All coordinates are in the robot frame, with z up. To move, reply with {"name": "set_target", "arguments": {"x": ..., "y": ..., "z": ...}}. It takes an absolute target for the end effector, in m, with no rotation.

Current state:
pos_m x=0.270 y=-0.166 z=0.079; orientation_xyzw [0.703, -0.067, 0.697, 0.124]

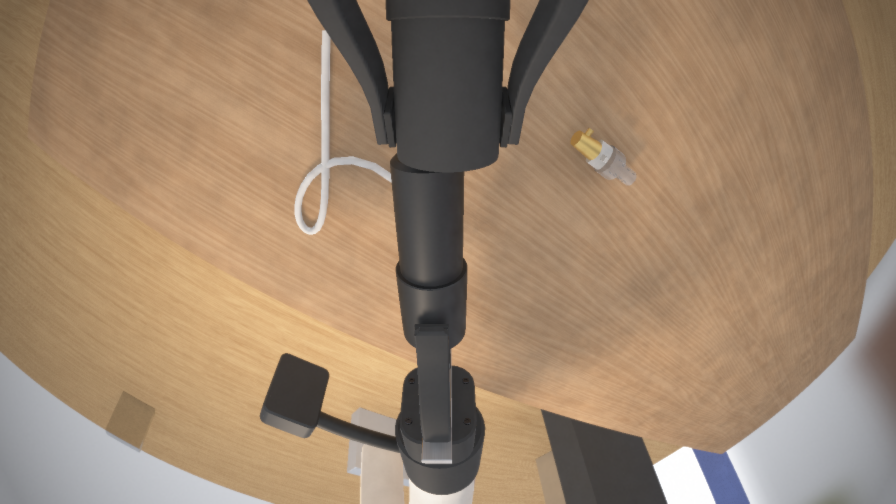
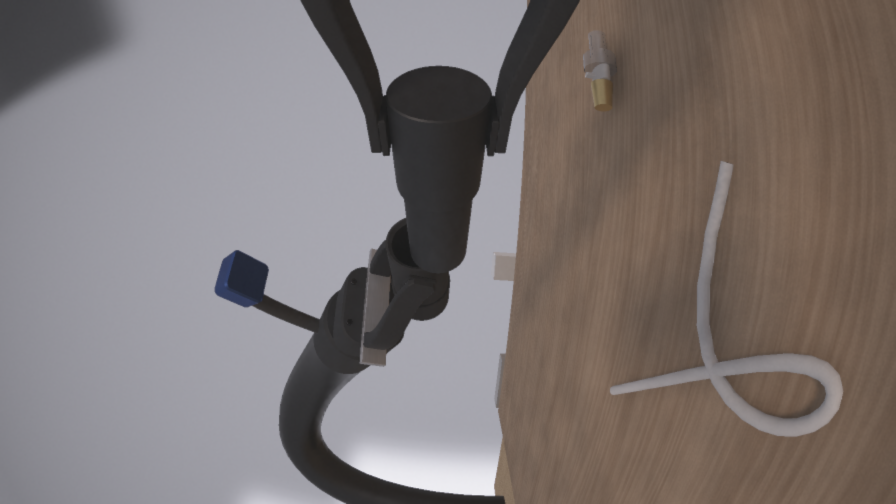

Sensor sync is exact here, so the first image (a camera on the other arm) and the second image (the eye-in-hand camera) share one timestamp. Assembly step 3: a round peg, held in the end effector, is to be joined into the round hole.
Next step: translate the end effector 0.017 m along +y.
{"name": "set_target", "arguments": {"x": 0.270, "y": -0.149, "z": 0.079}}
